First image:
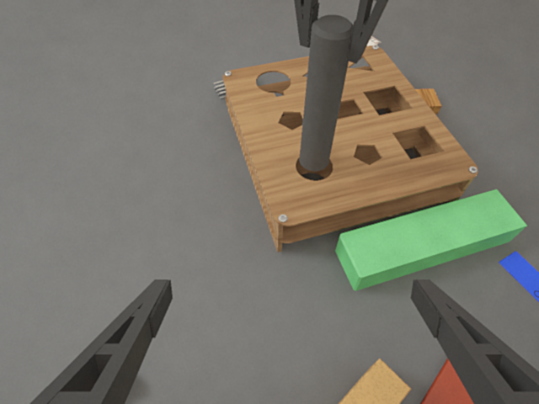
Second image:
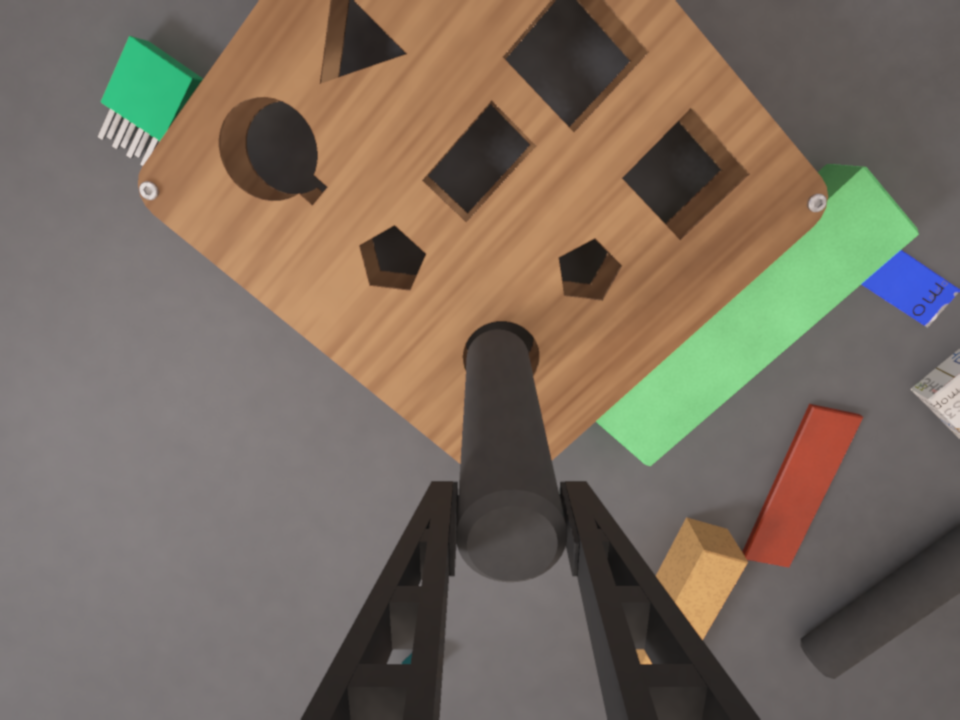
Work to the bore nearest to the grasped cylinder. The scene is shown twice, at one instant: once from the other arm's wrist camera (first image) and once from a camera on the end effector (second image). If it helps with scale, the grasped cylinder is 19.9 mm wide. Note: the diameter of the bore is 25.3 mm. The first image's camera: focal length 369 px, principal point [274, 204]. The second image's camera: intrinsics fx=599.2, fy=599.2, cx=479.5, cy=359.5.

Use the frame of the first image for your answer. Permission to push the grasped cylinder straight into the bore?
Yes. It's lined up and straight, so guide it straight in.
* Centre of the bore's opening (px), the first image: [314, 166]
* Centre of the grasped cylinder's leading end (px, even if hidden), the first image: [313, 161]
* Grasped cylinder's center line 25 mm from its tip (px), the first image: [317, 134]
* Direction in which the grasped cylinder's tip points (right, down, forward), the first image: [-0.01, 0.57, 0.82]
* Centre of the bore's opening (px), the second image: [501, 357]
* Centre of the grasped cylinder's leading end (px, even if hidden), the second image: [497, 356]
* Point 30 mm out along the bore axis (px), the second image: [504, 395]
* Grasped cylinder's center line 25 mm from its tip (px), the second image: [499, 387]
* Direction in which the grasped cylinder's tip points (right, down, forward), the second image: [0.00, -0.35, 0.94]
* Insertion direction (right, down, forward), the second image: [0.00, -0.35, 0.94]
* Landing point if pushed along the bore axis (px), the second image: [497, 354]
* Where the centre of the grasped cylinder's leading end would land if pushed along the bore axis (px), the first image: [313, 164]
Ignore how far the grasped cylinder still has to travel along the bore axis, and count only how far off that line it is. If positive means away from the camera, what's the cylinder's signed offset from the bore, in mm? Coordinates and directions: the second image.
-1.3 mm
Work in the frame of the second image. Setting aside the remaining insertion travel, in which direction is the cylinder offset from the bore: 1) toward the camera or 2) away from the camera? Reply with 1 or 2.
1
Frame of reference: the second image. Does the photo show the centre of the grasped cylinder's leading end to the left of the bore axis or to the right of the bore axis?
Left
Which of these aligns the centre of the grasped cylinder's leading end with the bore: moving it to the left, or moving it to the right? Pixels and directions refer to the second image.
Right
